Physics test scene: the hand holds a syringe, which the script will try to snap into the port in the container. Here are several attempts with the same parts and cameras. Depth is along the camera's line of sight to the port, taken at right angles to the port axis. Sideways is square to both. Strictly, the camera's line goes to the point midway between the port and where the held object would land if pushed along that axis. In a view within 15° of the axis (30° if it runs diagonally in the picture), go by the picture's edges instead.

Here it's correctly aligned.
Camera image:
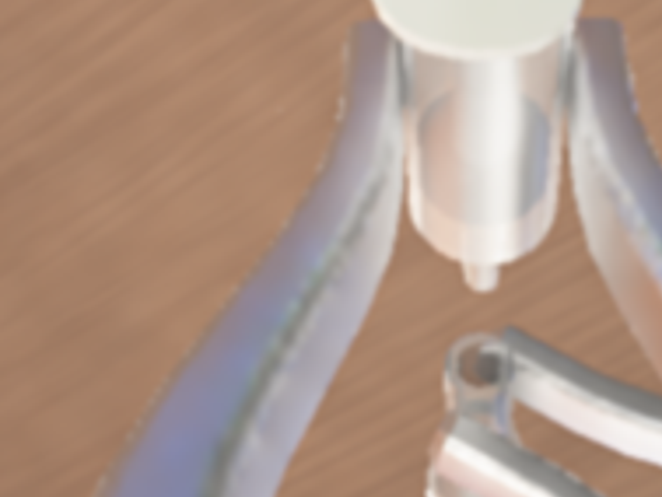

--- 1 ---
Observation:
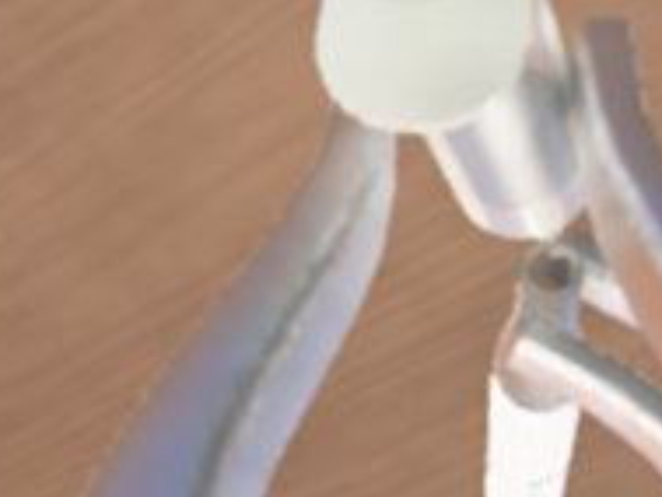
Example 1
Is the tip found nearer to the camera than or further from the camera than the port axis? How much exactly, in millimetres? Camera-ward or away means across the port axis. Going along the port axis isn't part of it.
6.6 mm nearer
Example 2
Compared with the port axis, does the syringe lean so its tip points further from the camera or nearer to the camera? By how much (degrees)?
5.4° further
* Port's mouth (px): (551, 271)
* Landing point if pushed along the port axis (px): (537, 310)
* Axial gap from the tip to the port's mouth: 31.5 mm

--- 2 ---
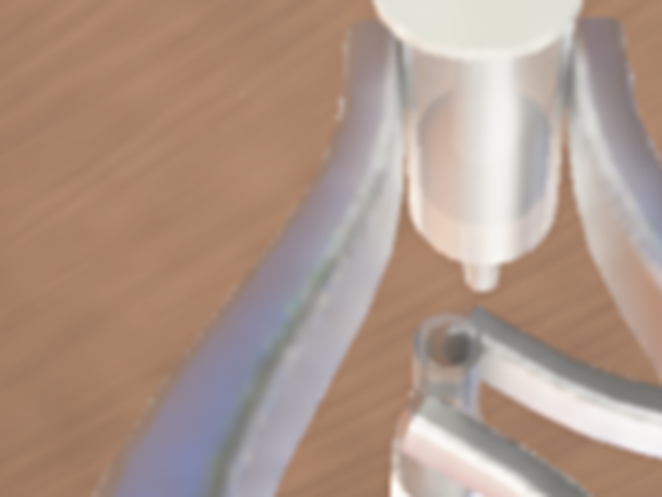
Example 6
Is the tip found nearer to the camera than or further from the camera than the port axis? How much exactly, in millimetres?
2.4 mm nearer
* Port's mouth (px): (448, 345)
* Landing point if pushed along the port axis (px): (473, 363)
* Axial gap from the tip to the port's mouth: 26.4 mm

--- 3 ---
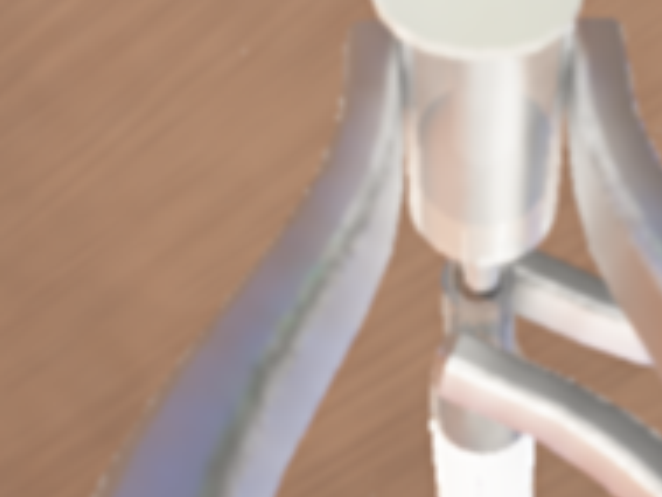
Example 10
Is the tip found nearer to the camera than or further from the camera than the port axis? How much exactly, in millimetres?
3.2 mm nearer
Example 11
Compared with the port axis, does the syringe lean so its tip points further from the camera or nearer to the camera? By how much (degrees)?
1.6° nearer
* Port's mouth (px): (478, 278)
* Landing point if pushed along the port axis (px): (482, 300)
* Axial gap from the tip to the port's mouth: 7.2 mm

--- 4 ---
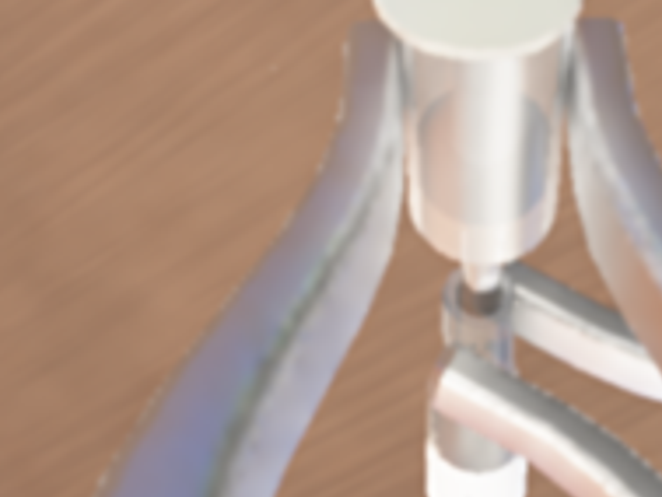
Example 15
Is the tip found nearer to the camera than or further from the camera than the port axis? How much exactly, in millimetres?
3.1 mm nearer
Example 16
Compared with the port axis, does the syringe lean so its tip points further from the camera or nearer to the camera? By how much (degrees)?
0.0°
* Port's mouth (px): (479, 295)
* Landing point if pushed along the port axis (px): (480, 315)
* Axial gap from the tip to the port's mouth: 11.4 mm

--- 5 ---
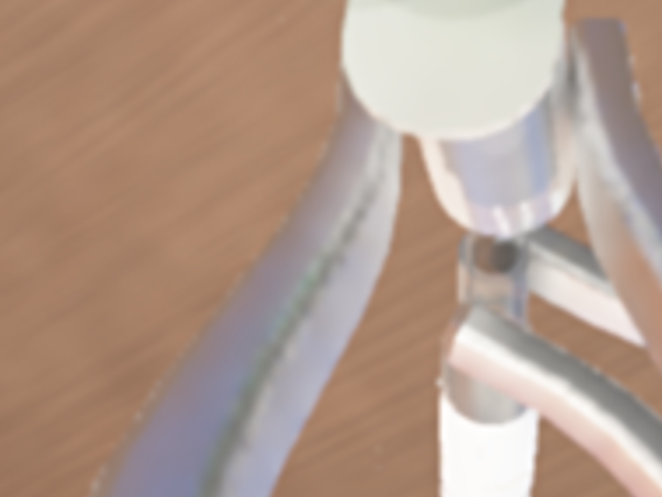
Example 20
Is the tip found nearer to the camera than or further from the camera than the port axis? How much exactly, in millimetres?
0.2 mm further
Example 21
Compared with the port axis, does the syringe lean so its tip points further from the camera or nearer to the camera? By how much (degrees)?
9.2° further
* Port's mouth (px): (495, 252)
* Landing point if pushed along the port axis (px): (512, 252)
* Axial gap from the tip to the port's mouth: 9.7 mm

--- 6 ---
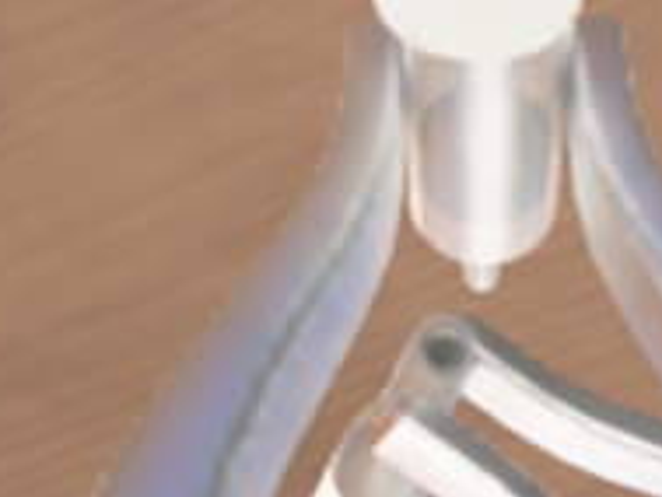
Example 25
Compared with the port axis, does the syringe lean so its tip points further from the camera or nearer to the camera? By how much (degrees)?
7.8° further
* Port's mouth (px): (445, 345)
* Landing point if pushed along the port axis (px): (446, 345)
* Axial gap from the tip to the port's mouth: 19.7 mm

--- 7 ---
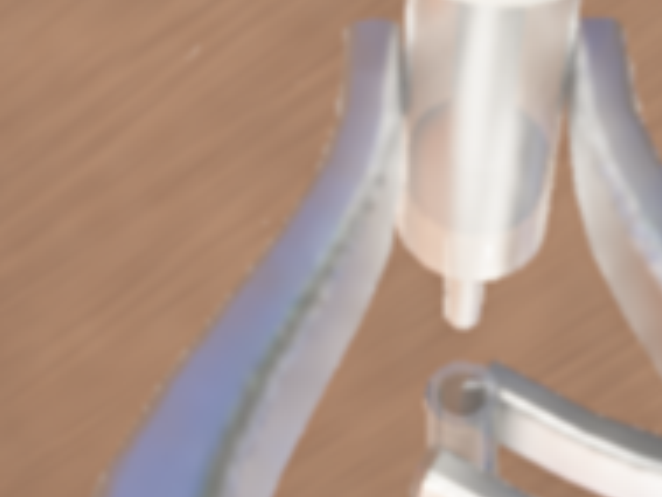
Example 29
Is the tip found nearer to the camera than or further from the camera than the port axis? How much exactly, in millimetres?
0.2 mm nearer
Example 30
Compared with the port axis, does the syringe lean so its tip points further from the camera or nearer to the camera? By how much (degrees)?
0.2° further
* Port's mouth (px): (462, 394)
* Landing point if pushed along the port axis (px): (462, 395)
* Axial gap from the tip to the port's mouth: 19.4 mm
